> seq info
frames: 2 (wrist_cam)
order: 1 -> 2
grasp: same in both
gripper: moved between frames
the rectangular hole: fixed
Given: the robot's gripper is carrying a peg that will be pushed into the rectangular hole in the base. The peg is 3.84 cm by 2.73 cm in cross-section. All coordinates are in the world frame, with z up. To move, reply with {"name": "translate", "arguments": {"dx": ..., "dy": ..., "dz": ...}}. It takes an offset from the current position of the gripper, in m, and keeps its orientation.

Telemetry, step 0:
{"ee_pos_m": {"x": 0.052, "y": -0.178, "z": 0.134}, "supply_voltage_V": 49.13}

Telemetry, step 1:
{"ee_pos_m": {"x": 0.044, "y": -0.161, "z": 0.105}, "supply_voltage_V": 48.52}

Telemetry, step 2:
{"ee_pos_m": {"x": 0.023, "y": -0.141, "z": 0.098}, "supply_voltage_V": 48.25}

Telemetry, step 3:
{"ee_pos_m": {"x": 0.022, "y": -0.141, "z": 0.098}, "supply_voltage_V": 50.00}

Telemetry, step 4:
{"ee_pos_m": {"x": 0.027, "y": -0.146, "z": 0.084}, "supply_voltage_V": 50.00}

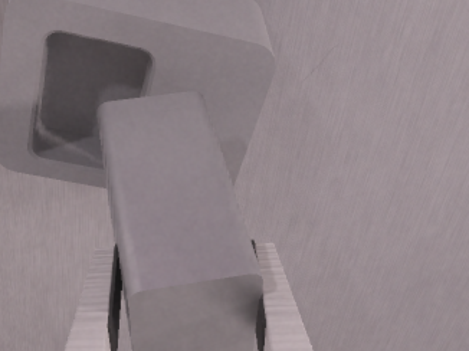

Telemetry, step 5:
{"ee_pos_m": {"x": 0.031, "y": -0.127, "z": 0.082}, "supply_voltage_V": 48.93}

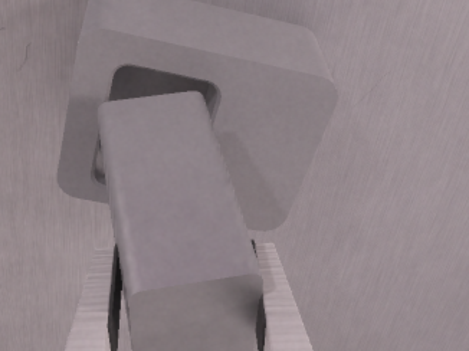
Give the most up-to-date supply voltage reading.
48.93 V
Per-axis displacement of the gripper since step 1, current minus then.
{"x": -0.013, "y": 0.034, "z": -0.023}
